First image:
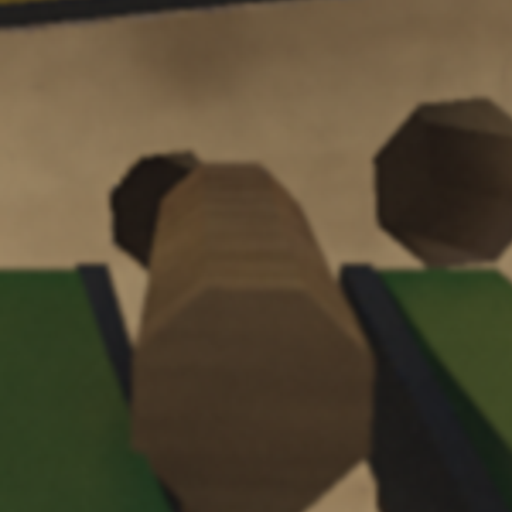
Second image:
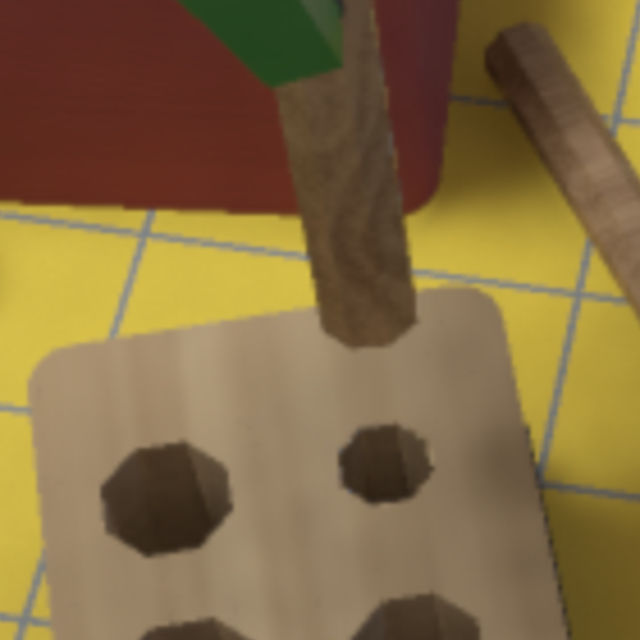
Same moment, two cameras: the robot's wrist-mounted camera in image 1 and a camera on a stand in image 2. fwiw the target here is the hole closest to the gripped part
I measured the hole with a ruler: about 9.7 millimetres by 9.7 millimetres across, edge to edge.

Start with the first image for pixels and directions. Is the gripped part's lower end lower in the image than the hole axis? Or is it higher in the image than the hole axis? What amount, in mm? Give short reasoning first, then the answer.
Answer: Leading end at (229, 229), hole at (170, 212)
Gap along the axis ≈ 27.7 mm
Pushed straight in, it lands at (164, 198)
Its miss has a component of 14.4 px toward the top of the picture
Scale that way ≈ 12.2 px/mm
Offset = 14.4 / 12.2 = 1.2 mm
Answer: higher, 1.2 mm

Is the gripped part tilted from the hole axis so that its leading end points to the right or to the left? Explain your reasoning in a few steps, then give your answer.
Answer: Leading end at (229, 229)
50 mm back along its center line: (242, 338)
If it were straight, that would be at (434, 327)
The difference has a component of 187.0 px to the left
At about 21.06 px/mm, that's 187.0 / 21.06 = 8.9 mm
Its rear end leans asin(8.9 / 50) = 10° that way, so its leading end points to the right
Answer: right

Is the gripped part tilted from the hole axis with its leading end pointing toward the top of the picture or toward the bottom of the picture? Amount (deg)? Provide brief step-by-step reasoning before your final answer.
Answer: Leading end at (229, 229)
50 mm back along its center line: (242, 338)
If it were straight, that would be at (434, 327)
The difference has a component of 13.2 px toward the bottom of the picture
At about 20.87 px/mm, that's 13.2 / 20.87 = 0.6 mm
Its rear end leans asin(0.6 / 50) = 1° that way, so its leading end points toward the top of the picture
Answer: up, 1°
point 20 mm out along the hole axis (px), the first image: (216, 235)
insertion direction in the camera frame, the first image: [0.00, -0.16, 0.99]
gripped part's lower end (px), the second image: (369, 313)
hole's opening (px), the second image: (384, 462)
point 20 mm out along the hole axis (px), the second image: (365, 361)
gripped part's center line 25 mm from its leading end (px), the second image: (336, 120)
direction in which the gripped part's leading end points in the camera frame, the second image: [0.01, 0.60, 0.80]
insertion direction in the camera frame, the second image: [-0.02, 0.45, 0.89]
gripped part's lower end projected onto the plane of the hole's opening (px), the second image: (395, 457)

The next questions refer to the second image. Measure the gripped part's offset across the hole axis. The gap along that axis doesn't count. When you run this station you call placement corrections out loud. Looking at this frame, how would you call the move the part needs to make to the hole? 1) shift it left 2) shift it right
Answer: 1

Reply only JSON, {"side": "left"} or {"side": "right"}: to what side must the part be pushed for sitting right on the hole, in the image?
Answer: {"side": "left"}
